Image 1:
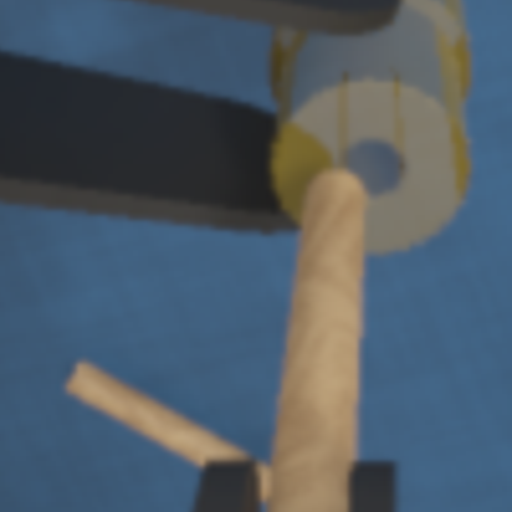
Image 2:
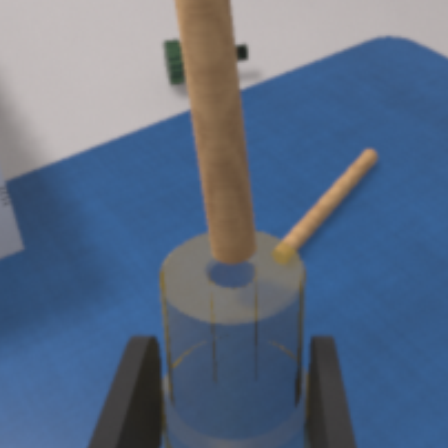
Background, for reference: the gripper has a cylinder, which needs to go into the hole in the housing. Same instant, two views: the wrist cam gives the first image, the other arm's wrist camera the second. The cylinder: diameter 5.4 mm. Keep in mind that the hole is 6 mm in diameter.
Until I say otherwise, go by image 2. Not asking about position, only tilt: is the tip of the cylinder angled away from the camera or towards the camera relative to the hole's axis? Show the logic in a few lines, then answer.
If it were straight, the cylinder would be seen about 53° from end-on
It's seen about 51° from end-on
Its back end leans 53 - 51 = 2° towards the camera, so its tip points away from the camera
=> away
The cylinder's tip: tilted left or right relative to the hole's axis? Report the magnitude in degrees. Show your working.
Tip at (234, 248)
30 mm back along its center line: (203, 7)
If it were straight, that would be at (228, 1)
The difference has a component of 24.7 px left
At about 10.2 px/mm, that's 24.7 / 10.2 = 2.4 mm
Its back end leans asin(2.4 / 30) = 5° that way, so its tip points right
=> right, 5°
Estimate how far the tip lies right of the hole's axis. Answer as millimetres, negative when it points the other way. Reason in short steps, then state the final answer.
Tip at (234, 248), hole at (233, 269)
Gap along the axis ≈ 5.7 mm
Pushed straight in, it lands at (235, 286)
Its miss has a component of 1.9 px right
Scale that way ≈ 8.01 px/mm
Offset = 1.9 / 8.01 = 0.2 mm
=> 0.2
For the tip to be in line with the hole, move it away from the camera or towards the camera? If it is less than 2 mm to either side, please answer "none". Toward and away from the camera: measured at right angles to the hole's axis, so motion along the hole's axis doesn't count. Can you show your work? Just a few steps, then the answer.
Image 2: tip at (234, 248), hole at (233, 269)
Image 1: tip at (335, 197), hole at (371, 171)
Let g be the gap along the axis, d the offset away from image 2's camera, and s the offset to the right in image 2
s ≈ 0.2 mm
In image 2 it looks 2.4 mm out along the axis: 0.78 g + 0.62 d = 2.4
In image 1 it looks -3.3 mm across the axis (right is positive): 0.97 d - 0.25 s = -3.3
Solving: g = 5.7 mm, d = -3.4 mm
=> away
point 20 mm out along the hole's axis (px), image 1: (373, 291)
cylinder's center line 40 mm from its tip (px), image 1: (313, 457)
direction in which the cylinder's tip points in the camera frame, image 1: [0.02, -0.33, 0.94]
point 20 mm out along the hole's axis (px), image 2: (229, 128)
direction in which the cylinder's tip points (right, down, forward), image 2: [0.08, 0.87, 0.49]
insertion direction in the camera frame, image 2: [0.00, 0.89, 0.45]
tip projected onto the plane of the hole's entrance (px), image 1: (336, 166)
